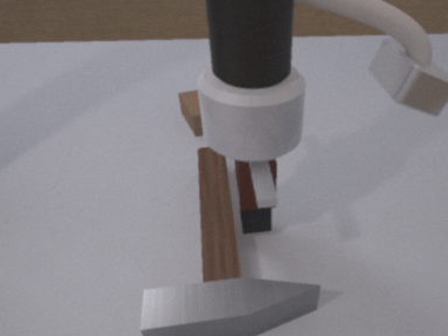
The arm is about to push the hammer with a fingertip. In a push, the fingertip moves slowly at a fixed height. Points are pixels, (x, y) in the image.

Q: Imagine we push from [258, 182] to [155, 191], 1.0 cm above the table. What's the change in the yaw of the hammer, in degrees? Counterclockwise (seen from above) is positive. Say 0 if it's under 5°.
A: 32
